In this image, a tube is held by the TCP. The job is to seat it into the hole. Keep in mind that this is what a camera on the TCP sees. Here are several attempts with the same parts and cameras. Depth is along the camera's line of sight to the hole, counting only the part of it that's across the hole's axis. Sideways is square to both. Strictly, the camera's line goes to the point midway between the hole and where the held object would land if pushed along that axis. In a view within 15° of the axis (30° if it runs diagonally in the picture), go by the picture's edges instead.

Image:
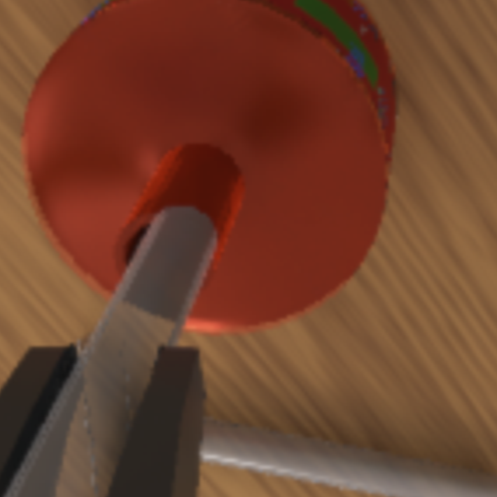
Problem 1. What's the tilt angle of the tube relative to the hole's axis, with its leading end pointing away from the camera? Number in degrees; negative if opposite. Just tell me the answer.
0
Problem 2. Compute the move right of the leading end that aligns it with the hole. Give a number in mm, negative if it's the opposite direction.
-1.2
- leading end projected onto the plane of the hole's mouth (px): x=183, y=236
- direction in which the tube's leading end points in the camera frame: [0.02, -0.46, 0.89]

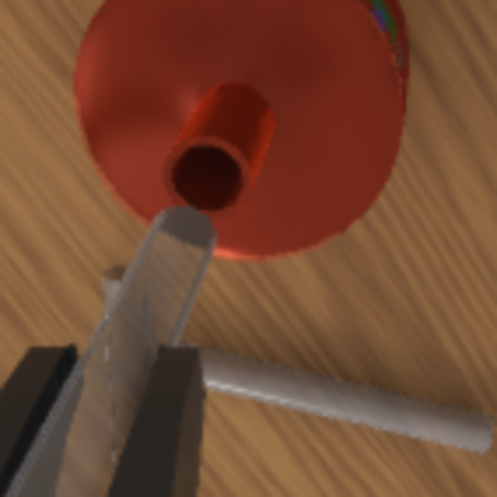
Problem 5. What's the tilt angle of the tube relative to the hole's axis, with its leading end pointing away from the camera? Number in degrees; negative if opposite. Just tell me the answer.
0
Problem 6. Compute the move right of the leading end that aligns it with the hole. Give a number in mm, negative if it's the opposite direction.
-0.6
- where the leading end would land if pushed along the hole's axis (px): x=215, y=169
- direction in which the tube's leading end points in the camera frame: [0.02, -0.46, 0.89]

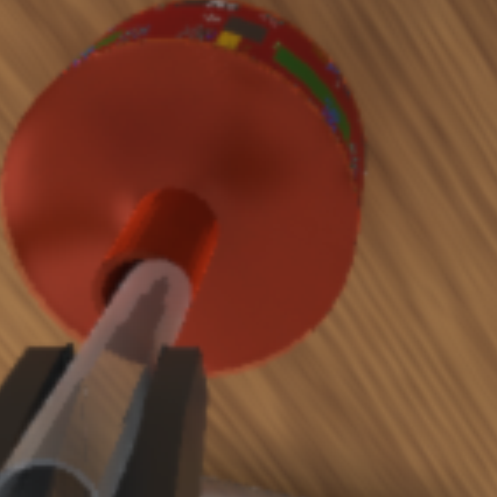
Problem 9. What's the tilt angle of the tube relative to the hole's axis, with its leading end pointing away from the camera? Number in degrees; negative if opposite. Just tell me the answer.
10
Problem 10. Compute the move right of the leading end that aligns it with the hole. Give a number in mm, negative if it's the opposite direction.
-2.0
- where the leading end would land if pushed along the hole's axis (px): x=162, y=283
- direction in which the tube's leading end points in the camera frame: [-0.09, -0.26, 0.96]
